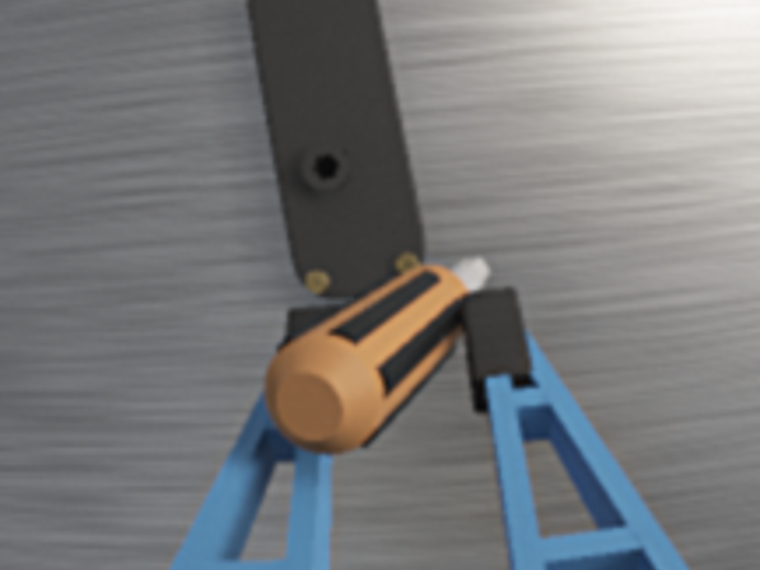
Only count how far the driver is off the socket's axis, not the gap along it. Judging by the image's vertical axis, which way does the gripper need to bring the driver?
Up

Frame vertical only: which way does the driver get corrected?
Toward the top

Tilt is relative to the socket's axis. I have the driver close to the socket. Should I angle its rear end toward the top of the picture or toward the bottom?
Top

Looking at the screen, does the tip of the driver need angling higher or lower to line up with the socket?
Lower

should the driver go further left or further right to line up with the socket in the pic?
further left

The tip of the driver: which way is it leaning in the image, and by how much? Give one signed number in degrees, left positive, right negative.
-13.9°

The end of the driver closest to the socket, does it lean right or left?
It leans right.

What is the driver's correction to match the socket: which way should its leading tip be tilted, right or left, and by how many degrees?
Left, 13.9 degrees
